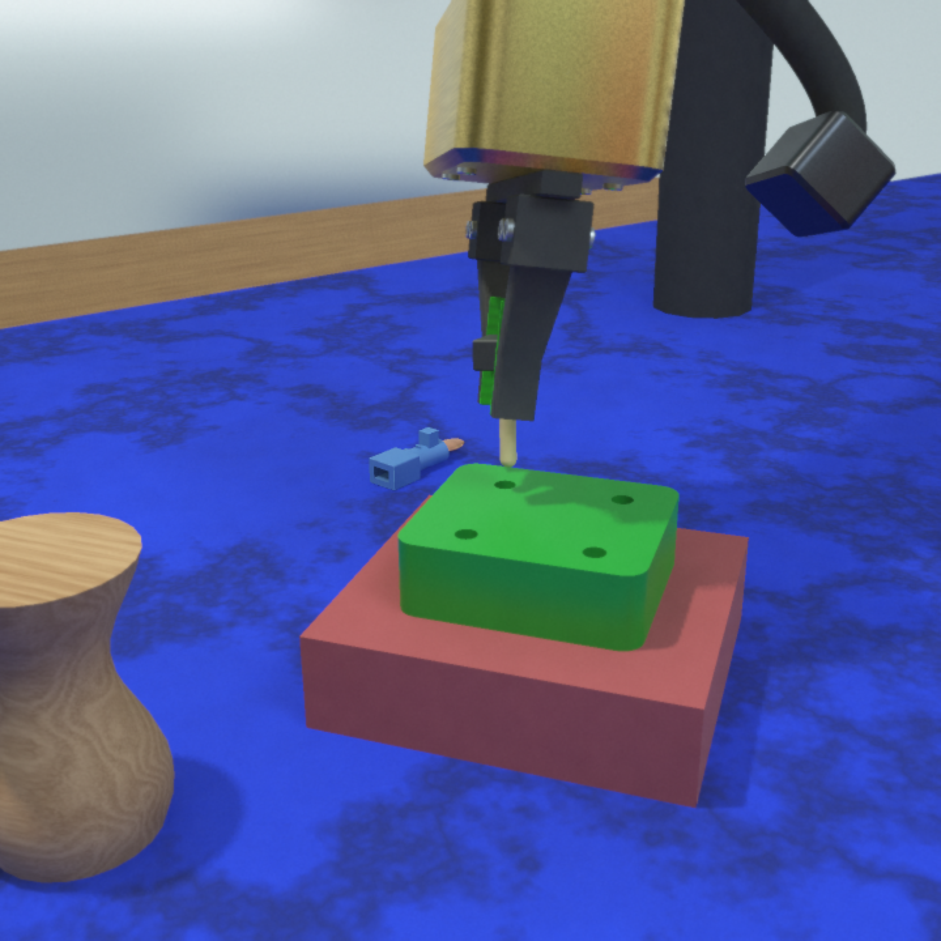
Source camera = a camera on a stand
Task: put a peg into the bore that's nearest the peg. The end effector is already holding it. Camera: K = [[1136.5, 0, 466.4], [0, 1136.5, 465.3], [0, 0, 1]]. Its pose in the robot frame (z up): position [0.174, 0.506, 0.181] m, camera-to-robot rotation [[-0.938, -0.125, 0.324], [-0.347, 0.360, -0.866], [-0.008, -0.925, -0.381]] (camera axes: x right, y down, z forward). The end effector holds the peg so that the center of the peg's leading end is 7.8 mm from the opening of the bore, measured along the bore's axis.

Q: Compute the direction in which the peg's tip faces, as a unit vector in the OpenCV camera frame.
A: [0.03, 0.98, 0.21]
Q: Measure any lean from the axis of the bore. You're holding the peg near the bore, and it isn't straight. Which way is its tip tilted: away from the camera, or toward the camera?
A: toward
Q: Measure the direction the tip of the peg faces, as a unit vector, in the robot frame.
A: [-0.08, 0.16, -0.98]
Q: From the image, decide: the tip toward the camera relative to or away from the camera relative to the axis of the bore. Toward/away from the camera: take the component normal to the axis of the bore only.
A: toward
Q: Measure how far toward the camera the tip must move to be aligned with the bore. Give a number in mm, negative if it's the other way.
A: -5.4
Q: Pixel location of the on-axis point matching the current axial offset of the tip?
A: [505, 459]
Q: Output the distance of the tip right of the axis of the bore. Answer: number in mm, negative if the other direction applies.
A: +1.0
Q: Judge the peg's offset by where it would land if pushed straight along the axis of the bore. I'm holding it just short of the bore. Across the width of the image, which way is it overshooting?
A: To the right.
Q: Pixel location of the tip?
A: [508, 467]
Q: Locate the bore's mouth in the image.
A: [505, 484]
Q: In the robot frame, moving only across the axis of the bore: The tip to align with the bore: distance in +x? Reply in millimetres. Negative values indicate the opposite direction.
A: +2.6
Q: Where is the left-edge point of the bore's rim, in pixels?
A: [494, 484]
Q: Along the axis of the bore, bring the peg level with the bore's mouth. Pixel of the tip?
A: [508, 492]
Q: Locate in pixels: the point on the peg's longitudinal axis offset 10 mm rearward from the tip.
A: [507, 432]
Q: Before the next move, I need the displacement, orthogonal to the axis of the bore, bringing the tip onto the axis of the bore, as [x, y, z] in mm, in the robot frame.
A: [2.6, -4.8, 0.0]
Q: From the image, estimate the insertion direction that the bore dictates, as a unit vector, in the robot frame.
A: [0.00, 0.00, -1.00]
